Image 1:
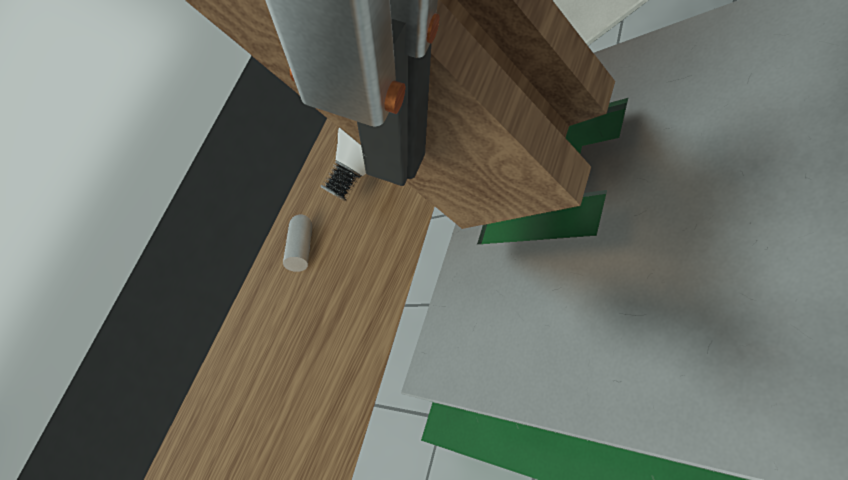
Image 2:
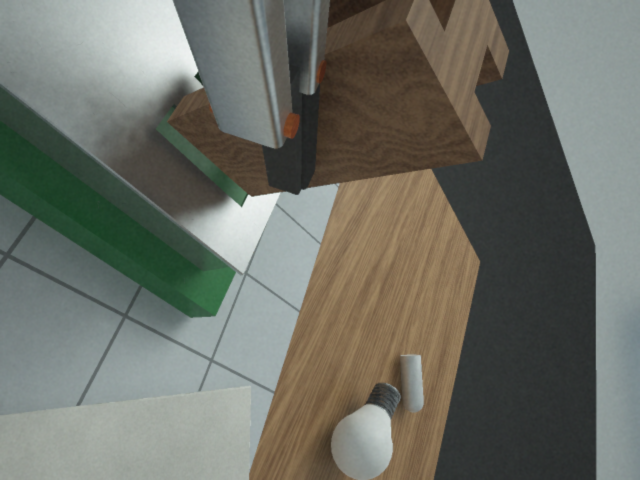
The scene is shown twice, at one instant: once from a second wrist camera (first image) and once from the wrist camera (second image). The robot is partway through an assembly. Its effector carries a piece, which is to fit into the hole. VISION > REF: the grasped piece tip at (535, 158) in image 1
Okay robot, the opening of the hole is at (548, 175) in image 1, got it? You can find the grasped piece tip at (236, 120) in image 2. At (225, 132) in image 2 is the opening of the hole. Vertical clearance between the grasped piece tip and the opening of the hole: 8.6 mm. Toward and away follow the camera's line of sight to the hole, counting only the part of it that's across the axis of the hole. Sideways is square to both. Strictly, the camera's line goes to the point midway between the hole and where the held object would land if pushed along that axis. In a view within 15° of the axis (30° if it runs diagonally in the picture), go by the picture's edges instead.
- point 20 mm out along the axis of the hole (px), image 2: (262, 114)
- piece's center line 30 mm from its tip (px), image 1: (461, 82)
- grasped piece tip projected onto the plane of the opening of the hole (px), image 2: (221, 127)
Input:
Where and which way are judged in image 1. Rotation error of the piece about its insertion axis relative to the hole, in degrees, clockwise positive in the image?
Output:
-3
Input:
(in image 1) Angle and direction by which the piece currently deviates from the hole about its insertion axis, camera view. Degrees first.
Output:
3° counterclockwise
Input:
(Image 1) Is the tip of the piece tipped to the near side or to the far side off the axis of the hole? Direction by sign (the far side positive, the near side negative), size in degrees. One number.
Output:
-5
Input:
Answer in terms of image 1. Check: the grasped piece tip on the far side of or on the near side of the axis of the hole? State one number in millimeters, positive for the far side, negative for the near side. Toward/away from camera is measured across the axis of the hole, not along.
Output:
-1.7
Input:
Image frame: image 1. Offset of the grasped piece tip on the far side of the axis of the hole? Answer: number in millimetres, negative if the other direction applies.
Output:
-1.7
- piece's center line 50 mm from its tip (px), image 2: (346, 81)
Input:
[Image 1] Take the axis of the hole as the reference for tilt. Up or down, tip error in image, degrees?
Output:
Down 4°
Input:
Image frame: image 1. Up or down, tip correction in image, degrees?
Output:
Up 4°
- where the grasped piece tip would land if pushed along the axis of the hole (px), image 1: (554, 174)
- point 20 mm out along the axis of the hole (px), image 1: (502, 136)
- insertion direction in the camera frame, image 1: [0.70, 0.44, 0.56]
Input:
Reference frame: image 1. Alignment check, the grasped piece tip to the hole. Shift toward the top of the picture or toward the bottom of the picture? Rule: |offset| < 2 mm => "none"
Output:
none
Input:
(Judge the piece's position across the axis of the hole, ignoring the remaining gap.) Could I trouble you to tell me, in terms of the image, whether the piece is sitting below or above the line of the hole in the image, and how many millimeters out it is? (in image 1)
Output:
Above, 1.1 mm
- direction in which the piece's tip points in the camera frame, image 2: [-0.74, 0.04, 0.67]
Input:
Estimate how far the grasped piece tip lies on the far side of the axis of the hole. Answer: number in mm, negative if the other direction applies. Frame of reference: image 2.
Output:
-0.7
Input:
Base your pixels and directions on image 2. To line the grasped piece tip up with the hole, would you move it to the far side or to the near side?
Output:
far side
